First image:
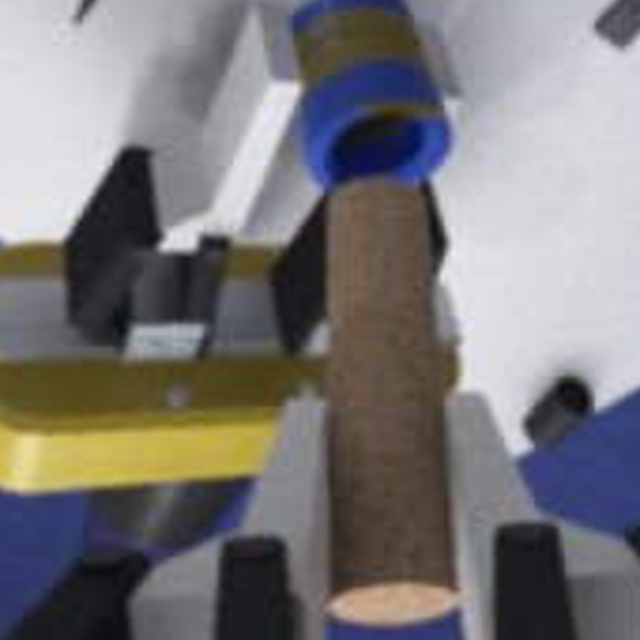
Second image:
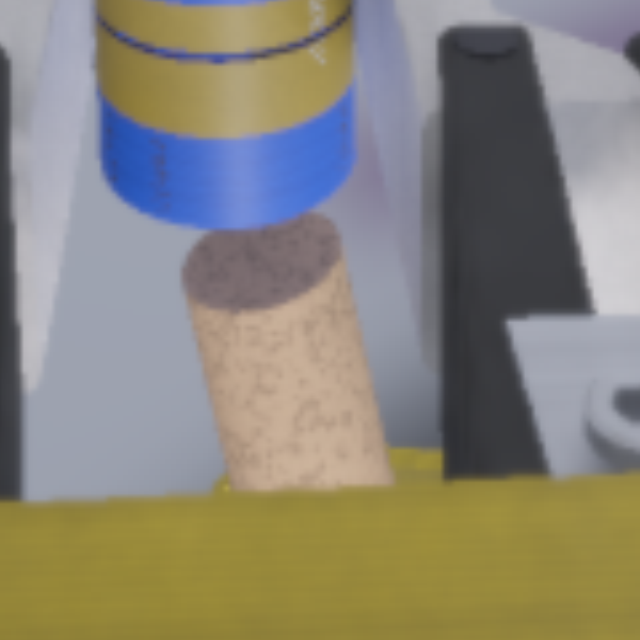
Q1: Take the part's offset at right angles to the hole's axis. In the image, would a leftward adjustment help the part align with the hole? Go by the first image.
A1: No
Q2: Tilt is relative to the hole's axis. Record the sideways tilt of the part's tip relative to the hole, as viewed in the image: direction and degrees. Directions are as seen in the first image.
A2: Right, 10°
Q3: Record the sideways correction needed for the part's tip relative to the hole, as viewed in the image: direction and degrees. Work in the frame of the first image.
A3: Left, 10°
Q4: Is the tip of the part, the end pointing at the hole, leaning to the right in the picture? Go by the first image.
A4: Yes
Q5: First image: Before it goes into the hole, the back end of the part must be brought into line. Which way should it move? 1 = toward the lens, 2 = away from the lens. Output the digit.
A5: 2
